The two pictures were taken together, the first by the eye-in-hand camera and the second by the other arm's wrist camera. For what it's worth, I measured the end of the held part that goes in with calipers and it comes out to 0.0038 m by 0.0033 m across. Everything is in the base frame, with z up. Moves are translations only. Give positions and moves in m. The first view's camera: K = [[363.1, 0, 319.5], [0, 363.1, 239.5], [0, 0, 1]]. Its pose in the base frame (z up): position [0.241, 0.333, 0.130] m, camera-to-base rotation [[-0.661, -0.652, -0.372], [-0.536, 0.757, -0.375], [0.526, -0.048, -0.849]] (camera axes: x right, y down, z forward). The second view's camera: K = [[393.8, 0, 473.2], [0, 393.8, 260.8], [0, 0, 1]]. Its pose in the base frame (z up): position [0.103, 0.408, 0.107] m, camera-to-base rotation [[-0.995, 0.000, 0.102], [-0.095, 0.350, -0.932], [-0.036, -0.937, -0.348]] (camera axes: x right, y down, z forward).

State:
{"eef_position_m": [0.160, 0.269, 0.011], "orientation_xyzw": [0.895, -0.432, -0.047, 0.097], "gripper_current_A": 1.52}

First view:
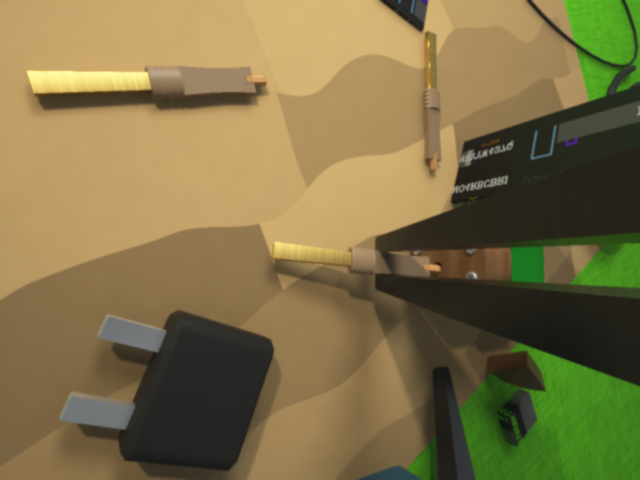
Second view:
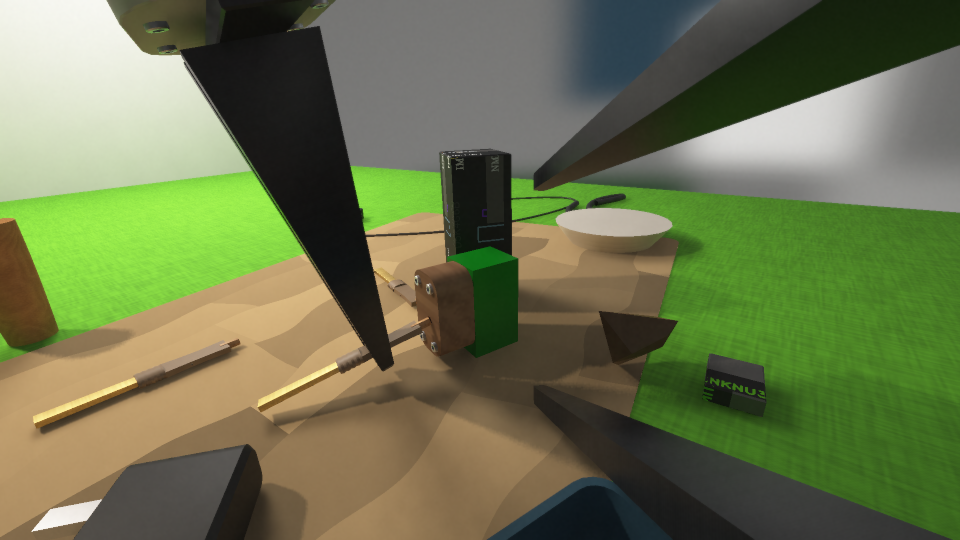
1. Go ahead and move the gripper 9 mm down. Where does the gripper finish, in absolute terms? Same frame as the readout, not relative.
[0.160, 0.269, 0.002]

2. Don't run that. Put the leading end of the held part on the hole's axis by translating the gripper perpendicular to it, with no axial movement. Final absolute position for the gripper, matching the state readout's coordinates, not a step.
[0.161, 0.268, 0.010]
